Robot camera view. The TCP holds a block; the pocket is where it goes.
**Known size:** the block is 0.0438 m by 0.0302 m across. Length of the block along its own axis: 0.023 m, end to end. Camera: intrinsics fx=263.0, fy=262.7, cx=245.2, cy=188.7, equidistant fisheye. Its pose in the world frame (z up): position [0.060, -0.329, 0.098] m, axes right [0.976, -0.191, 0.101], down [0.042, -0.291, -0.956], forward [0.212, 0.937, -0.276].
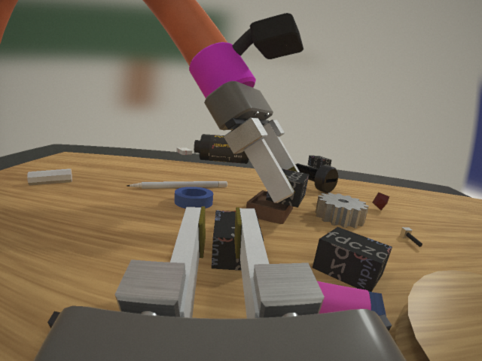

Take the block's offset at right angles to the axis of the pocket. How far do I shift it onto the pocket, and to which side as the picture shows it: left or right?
14 mm to the left

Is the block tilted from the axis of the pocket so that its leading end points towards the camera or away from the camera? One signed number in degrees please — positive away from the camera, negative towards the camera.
1

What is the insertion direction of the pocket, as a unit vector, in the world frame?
[0.00, 0.00, -1.00]

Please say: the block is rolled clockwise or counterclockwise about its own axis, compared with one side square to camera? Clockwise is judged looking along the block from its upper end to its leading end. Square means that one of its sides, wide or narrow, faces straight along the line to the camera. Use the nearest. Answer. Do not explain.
Clockwise

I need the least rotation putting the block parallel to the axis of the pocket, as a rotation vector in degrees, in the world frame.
[-1, -1, 0]

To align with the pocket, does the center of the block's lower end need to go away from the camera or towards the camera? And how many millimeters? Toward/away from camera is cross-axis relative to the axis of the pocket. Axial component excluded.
Unclear from this view: probably between 5 mm towards and 10 mm away. I'd look again from closer, or from another side.

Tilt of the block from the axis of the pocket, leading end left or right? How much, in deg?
Left, 2°
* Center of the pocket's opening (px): (272, 199)
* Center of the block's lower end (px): (286, 197)
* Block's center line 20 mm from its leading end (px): (290, 177)
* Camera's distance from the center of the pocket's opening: 26.4 cm
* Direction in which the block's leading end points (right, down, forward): [-0.13, 0.95, 0.29]
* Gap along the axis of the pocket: 6 mm
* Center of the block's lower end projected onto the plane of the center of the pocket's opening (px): (285, 203)
